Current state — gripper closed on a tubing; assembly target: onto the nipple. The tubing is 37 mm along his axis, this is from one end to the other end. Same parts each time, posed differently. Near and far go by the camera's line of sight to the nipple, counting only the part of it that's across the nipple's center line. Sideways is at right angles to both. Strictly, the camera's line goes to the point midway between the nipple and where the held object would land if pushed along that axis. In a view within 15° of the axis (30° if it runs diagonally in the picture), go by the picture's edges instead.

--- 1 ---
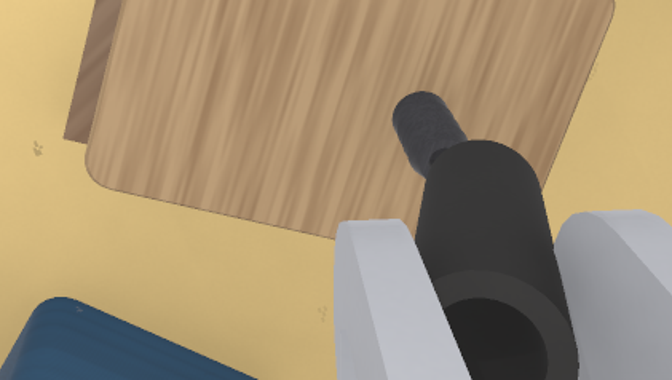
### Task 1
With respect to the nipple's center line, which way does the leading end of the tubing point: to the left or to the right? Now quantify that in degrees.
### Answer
Right, 10 degrees
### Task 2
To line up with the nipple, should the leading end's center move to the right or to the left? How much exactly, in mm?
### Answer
Left, 2.2 mm
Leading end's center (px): [482, 194]

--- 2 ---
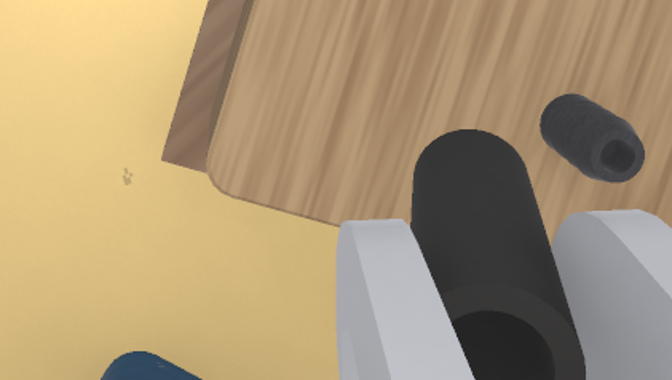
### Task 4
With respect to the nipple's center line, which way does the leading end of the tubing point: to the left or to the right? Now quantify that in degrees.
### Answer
Right, 14 degrees
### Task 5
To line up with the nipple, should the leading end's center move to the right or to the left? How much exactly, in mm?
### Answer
Right, 19.7 mm
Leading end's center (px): [470, 182]

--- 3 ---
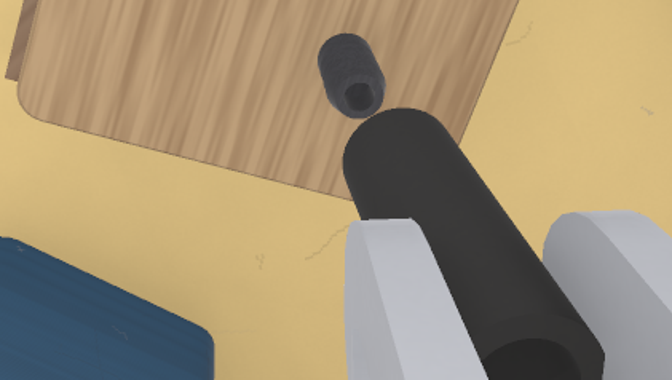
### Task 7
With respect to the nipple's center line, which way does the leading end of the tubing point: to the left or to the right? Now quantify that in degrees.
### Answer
Left, 3 degrees
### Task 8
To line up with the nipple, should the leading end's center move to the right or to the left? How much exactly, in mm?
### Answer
Left, 1.6 mm
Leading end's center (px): [397, 158]

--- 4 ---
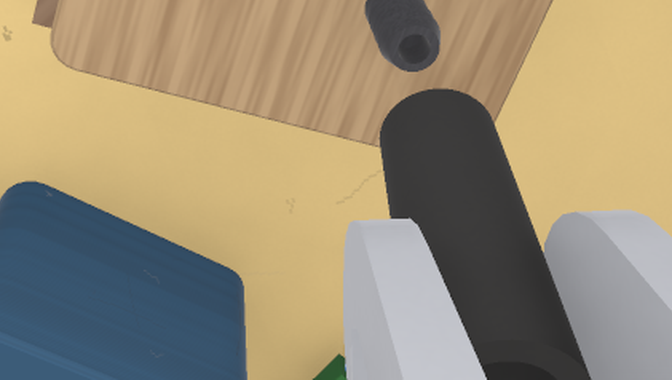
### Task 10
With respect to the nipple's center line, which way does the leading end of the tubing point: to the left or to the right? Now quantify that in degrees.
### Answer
Right, 6 degrees
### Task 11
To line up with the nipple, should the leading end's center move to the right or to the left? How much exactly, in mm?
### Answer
Right, 2.2 mm
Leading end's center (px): [436, 136]

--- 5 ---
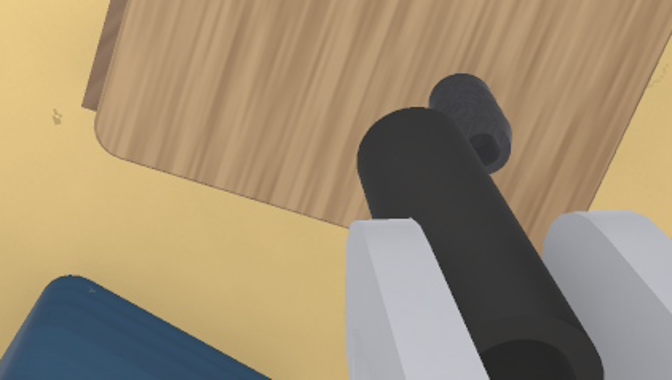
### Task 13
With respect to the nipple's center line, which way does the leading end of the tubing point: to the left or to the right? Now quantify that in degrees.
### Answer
Left, 4 degrees
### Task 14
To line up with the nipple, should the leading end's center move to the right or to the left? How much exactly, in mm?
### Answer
Right, 8.3 mm
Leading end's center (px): [412, 157]

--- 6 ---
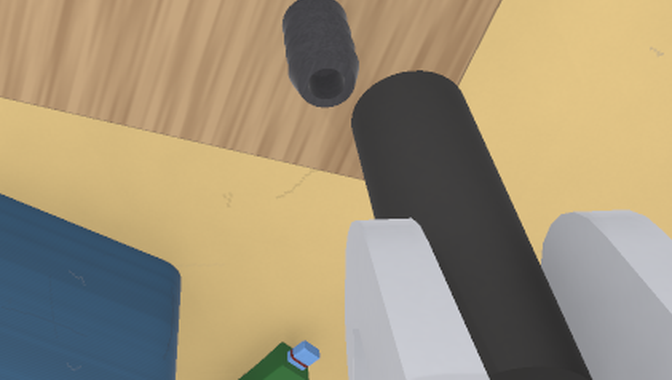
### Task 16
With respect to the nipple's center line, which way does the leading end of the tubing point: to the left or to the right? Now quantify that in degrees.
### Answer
Left, 1 degree
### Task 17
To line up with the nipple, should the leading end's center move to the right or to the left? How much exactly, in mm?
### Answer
Left, 8.4 mm
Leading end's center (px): [408, 115]

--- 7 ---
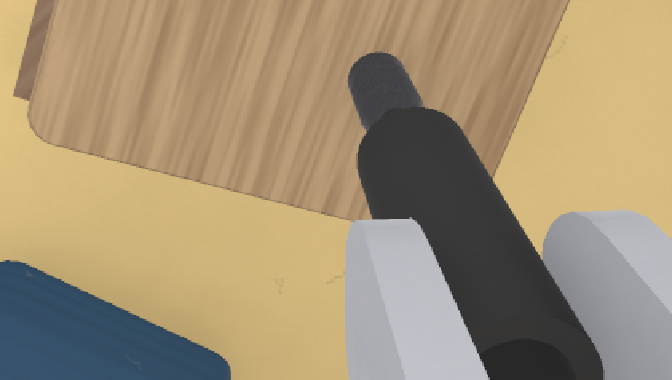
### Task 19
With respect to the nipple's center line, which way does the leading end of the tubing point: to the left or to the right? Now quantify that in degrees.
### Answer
0 degrees
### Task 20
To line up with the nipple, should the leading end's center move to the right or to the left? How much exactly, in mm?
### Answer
0.0 mm
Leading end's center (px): [412, 157]
